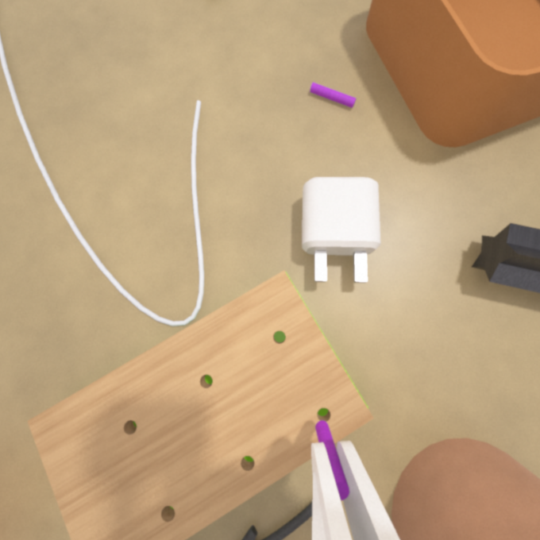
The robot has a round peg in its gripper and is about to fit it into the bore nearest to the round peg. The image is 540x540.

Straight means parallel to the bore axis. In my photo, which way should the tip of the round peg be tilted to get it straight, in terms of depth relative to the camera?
Away from the camera

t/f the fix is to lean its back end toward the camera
true

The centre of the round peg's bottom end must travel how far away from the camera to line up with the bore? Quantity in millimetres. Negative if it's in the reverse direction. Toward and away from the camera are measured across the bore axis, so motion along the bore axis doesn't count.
-0.4

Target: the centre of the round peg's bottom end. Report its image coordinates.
(321, 427)

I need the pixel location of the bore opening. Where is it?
(323, 414)

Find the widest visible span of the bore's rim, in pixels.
15 px

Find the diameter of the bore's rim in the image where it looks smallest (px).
13 px

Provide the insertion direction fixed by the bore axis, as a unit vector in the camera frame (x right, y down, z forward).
[0.03, 0.17, 0.99]

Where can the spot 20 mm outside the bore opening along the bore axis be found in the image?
(330, 434)

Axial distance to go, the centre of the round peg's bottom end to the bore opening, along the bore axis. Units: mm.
10.6 mm

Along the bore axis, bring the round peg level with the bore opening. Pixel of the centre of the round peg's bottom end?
(319, 417)
